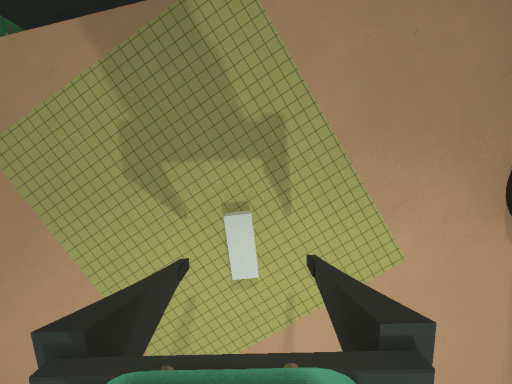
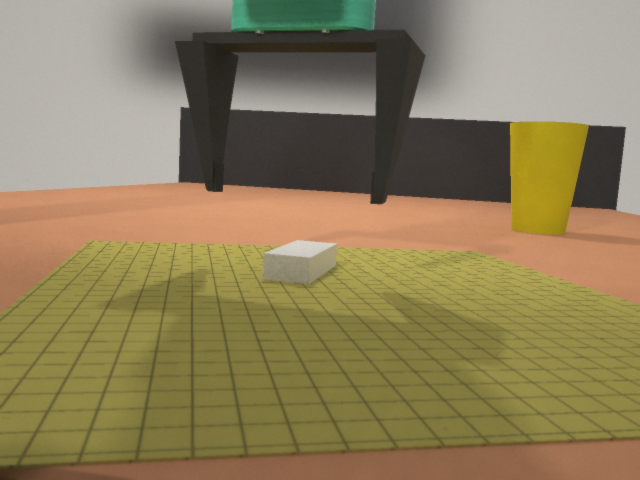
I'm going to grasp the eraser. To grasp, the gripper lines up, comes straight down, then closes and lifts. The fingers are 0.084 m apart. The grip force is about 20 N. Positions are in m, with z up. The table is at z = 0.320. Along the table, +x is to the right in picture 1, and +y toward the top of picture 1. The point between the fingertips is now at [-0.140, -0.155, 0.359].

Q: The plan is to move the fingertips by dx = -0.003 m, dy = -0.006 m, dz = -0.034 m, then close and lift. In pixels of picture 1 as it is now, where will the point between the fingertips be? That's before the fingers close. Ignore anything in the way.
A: [246, 248]

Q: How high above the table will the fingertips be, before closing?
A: 0.004 m

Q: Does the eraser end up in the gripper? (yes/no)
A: yes

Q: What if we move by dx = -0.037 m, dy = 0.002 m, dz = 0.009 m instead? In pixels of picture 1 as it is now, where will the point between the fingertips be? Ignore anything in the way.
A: [191, 264]
